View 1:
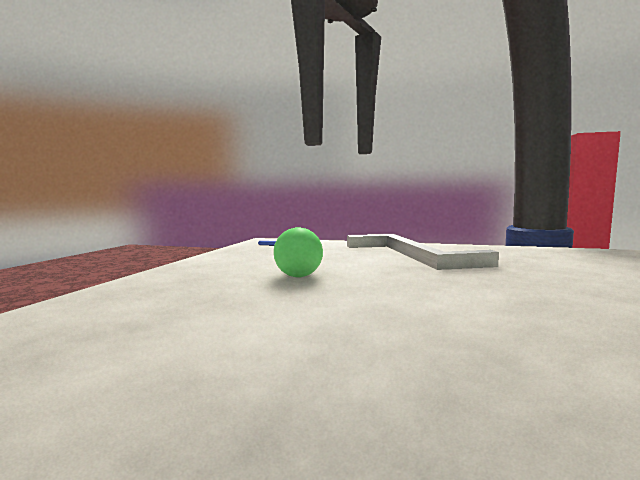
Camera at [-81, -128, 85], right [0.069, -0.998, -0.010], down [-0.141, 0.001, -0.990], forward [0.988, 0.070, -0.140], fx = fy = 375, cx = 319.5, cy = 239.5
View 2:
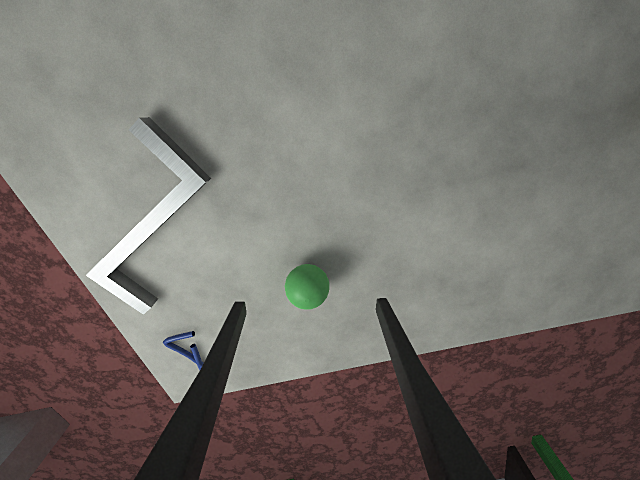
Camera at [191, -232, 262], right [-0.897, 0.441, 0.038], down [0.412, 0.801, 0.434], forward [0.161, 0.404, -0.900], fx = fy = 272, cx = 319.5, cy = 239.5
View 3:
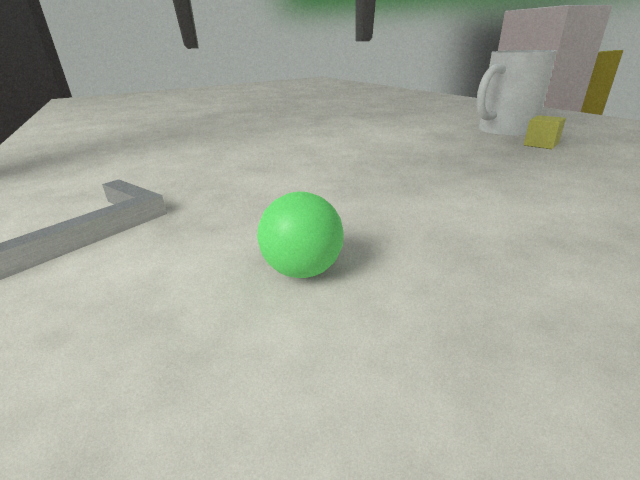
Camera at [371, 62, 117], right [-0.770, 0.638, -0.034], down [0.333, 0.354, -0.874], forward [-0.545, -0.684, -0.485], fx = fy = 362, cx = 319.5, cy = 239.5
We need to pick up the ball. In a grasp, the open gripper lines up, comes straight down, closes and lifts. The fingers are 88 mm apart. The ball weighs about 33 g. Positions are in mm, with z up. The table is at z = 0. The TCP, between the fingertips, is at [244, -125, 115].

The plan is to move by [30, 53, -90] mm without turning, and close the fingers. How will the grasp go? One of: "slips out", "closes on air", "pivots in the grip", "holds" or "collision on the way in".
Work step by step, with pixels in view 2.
Open fingertips: [266, 297] and [348, 295]
Their height above the table: 26 mm
Way in: clear.
The fingers overlap it by 21 mm from their tips.
Width at the pads: 44 mm
Once gripped, the pads press on it about 20° from head-on.
Weight: about 33 g
Center of mass: [307, 286], 11 mm horizontally from the middle of where it's gripped
The pads can hold that.
Answer: holds
